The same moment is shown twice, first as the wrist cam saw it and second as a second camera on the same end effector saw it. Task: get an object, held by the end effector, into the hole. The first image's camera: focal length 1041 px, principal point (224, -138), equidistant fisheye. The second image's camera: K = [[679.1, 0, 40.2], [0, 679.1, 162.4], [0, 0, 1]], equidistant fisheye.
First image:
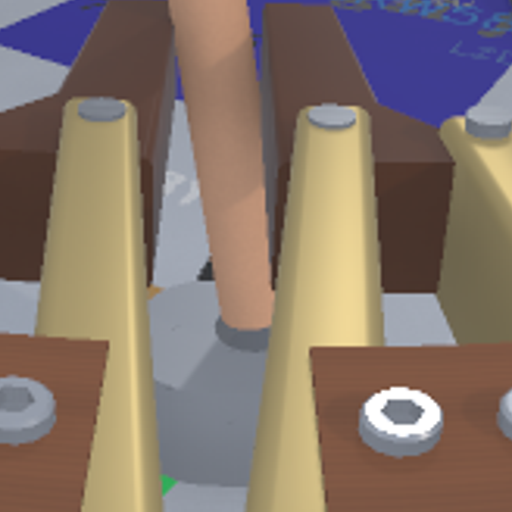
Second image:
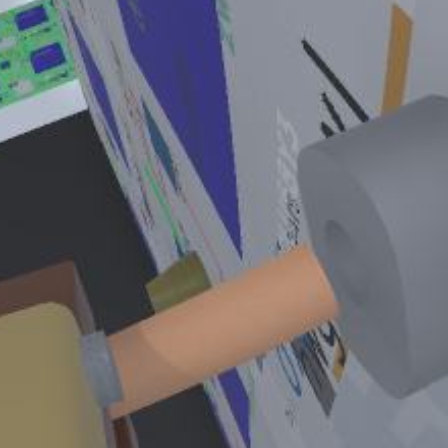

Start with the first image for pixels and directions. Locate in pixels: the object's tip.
(256, 311)
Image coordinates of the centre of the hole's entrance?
(254, 327)
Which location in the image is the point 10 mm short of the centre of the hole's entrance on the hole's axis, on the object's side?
(255, 271)
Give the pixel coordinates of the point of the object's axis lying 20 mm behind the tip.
(235, 183)
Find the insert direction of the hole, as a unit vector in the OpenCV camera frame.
[0.00, 0.98, 0.22]
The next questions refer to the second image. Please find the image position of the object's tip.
(322, 278)
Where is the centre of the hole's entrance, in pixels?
(346, 263)
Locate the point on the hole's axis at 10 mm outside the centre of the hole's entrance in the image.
(272, 295)
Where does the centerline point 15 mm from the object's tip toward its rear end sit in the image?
(209, 334)
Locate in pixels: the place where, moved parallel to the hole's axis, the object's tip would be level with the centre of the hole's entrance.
(349, 266)
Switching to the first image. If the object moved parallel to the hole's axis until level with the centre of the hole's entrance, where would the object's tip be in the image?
(255, 332)
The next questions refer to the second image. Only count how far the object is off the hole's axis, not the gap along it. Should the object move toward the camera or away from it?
away
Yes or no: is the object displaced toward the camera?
Yes
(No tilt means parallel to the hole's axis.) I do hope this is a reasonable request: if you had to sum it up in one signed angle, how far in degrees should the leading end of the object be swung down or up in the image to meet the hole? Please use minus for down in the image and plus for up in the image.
-4°
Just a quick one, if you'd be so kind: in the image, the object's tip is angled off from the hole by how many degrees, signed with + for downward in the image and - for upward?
-4°
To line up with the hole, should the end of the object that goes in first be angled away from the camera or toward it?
away
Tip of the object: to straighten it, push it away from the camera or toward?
Away
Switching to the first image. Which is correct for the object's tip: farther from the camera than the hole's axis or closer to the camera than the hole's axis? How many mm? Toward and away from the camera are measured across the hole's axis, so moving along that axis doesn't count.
1.1 mm closer
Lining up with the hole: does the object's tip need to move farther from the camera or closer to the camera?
Farther
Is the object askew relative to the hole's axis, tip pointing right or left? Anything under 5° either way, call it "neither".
Right
